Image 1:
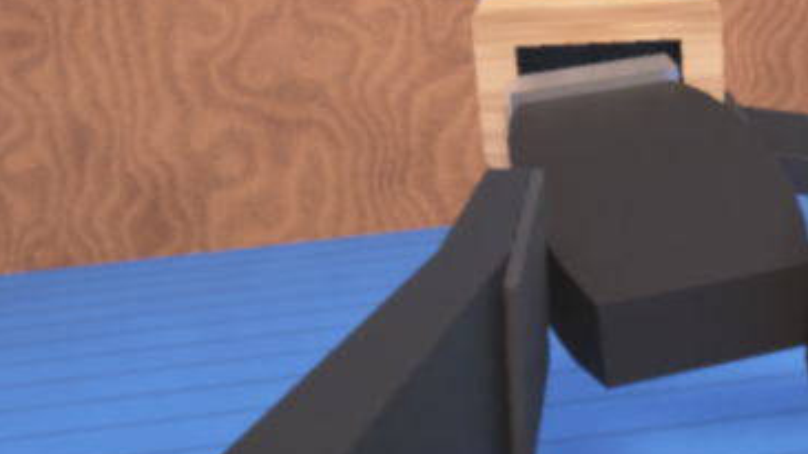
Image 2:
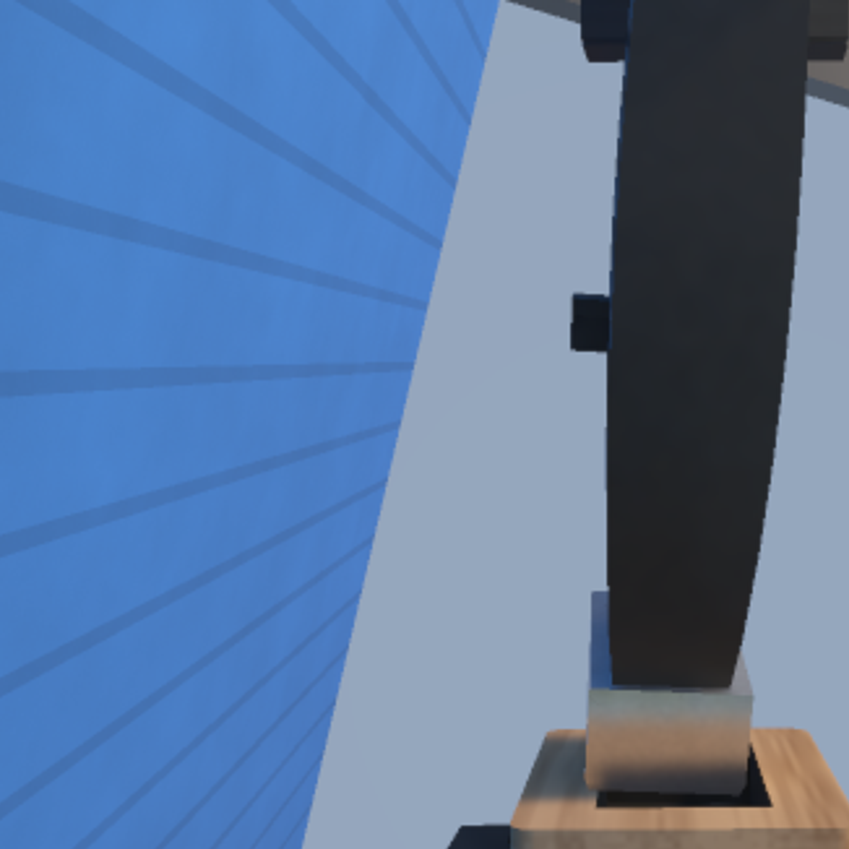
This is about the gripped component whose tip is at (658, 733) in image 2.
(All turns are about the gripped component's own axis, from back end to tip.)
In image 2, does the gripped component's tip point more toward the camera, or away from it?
Away
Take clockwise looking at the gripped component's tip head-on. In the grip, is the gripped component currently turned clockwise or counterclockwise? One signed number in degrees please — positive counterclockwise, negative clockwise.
-6
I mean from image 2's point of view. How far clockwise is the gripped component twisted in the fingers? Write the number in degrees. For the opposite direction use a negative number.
-6
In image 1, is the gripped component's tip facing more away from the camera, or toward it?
Away
